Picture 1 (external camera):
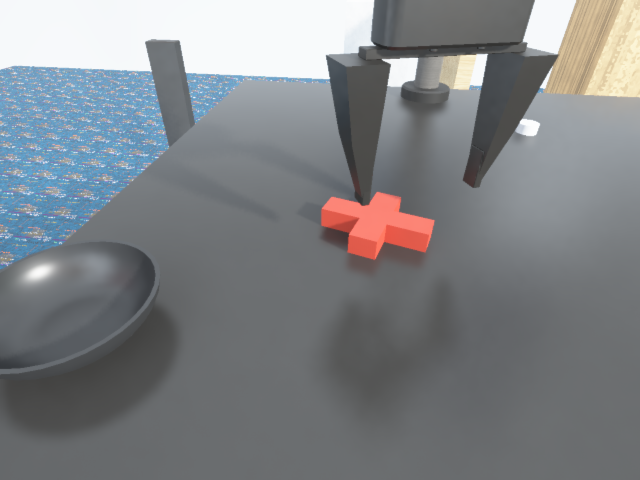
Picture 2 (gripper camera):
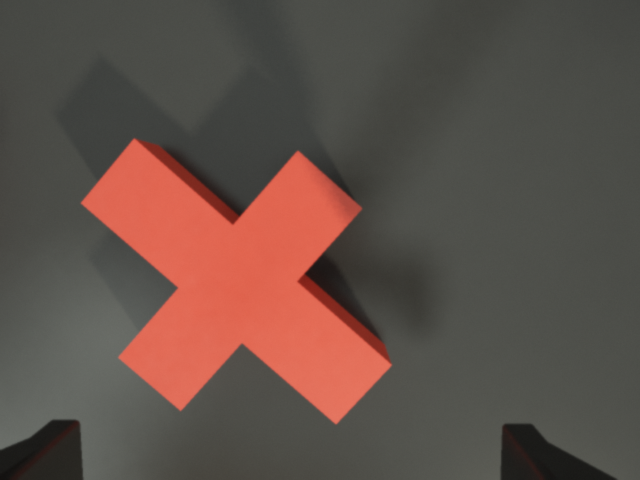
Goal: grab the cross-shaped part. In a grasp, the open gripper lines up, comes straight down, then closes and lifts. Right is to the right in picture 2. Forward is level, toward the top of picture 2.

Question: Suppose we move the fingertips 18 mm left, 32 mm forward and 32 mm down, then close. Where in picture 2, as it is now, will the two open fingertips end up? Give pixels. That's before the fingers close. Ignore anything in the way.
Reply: (73, 284) and (399, 284)

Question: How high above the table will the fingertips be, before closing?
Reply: 23 mm

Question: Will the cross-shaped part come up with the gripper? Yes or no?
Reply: No

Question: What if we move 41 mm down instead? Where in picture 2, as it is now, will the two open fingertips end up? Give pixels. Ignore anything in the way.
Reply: (152, 379) and (453, 381)

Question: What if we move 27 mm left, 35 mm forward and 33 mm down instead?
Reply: (45, 272) and (367, 272)
